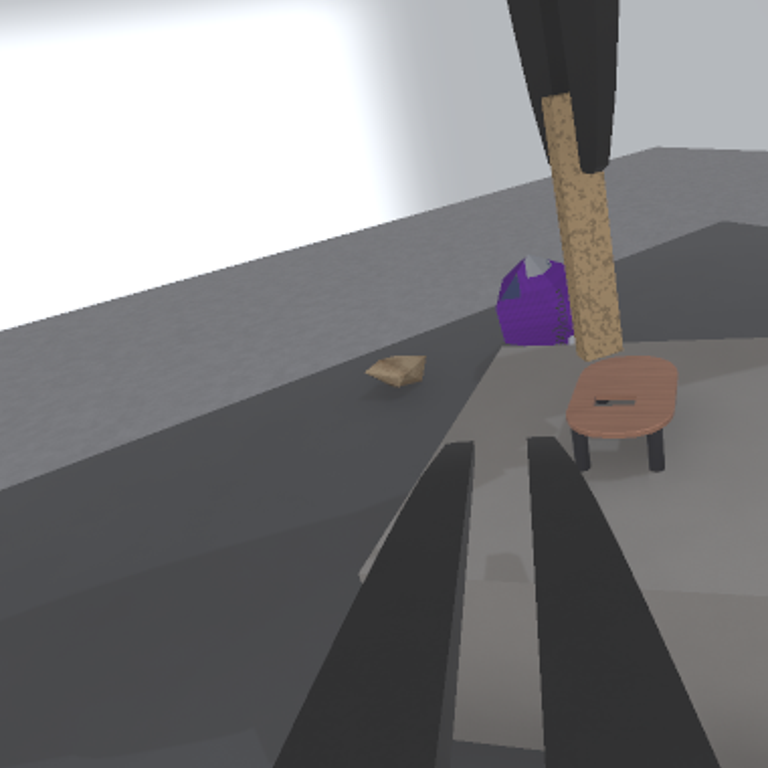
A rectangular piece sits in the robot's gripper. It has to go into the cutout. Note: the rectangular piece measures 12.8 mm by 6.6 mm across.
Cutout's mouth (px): (614, 400)
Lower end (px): (600, 353)
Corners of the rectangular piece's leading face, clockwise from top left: (577, 356), (613, 344), (623, 351), (586, 362)
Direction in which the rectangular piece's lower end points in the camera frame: [0.16, 0.89, 0.42]
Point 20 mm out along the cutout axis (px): (609, 343)
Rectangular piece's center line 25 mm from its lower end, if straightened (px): (592, 276)
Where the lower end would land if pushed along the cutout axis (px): (605, 402)

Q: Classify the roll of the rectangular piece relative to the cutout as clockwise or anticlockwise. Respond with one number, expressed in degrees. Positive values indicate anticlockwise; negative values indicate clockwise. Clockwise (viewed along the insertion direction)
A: +36

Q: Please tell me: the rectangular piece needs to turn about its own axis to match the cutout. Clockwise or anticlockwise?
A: Clockwise

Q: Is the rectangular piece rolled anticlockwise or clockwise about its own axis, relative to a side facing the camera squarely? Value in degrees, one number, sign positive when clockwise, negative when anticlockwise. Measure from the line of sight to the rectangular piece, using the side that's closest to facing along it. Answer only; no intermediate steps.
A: -25

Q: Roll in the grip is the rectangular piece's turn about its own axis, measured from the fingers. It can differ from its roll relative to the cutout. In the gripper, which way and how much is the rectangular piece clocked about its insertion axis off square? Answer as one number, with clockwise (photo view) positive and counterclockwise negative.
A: 12°

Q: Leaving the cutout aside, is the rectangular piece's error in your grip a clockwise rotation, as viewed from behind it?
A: Yes

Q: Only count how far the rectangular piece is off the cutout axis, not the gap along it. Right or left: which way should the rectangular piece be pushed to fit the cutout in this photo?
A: It should be pushed to the right.

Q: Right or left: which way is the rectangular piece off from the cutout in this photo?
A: It's off to the left.

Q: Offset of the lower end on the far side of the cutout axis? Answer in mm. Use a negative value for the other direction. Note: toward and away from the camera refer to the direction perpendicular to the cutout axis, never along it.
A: -1.2
